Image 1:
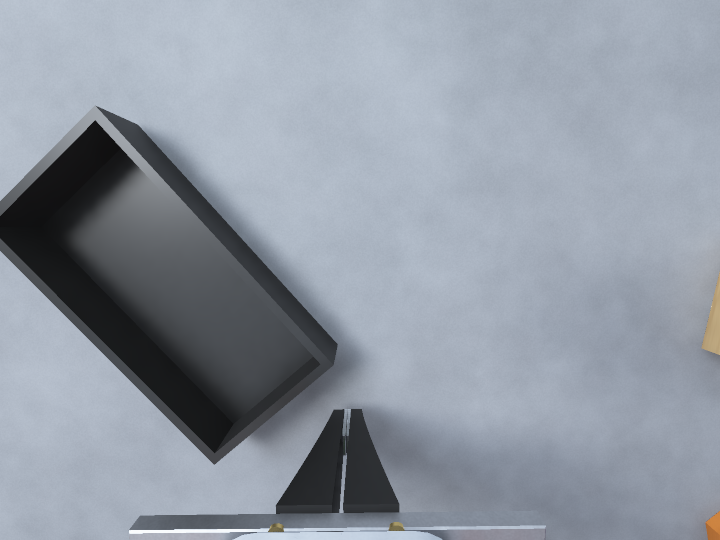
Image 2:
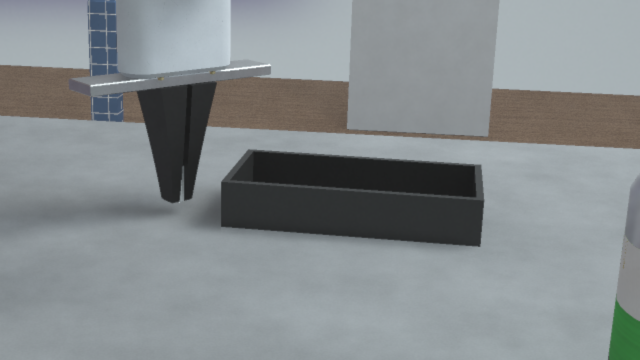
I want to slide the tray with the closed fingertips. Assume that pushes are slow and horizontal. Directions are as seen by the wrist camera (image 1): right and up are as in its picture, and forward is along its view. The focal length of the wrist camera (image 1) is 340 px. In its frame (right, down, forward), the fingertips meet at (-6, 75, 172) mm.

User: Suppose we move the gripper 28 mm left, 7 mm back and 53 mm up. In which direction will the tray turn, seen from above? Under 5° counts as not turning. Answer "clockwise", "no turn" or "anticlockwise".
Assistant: anticlockwise

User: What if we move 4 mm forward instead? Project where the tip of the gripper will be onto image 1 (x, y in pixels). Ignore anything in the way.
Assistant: (348, 414)
